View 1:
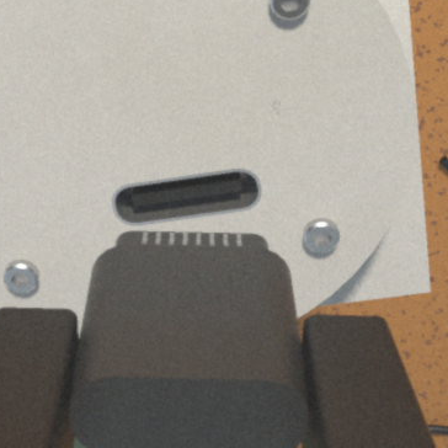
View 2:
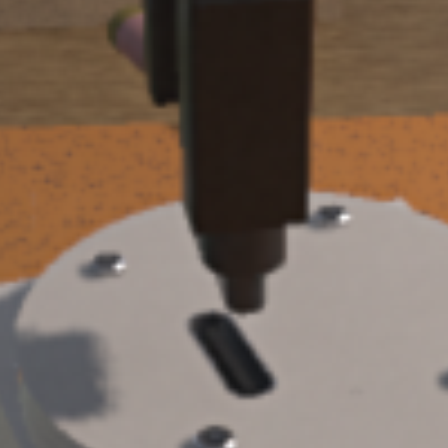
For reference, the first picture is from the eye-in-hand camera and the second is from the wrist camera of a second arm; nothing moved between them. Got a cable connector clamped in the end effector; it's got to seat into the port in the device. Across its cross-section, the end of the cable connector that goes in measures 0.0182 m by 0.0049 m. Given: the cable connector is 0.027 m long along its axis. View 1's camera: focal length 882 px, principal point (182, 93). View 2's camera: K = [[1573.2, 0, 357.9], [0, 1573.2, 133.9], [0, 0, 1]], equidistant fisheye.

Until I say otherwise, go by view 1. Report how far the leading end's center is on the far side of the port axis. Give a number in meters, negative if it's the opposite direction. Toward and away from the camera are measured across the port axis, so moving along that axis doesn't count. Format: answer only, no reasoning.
-0.001
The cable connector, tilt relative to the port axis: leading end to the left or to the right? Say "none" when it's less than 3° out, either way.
none
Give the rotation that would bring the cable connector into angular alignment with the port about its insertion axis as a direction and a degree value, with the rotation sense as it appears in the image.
anticlockwise 11 deg
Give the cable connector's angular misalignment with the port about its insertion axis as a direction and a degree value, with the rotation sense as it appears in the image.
clockwise 11 deg
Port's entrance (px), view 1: (186, 197)
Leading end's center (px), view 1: (191, 248)
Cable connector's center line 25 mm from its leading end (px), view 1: (188, 404)
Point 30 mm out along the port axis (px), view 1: (181, 354)
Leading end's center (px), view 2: (234, 274)
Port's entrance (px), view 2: (230, 353)
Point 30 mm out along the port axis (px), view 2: (225, 142)
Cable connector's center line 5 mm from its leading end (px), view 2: (233, 239)
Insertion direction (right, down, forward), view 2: [-0.02, 0.88, 0.47]
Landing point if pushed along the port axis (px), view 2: (236, 356)
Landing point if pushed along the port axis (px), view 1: (192, 193)
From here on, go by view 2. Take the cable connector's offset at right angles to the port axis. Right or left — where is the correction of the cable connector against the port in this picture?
Left
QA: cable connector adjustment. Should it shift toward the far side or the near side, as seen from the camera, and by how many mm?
Far side, 1 mm
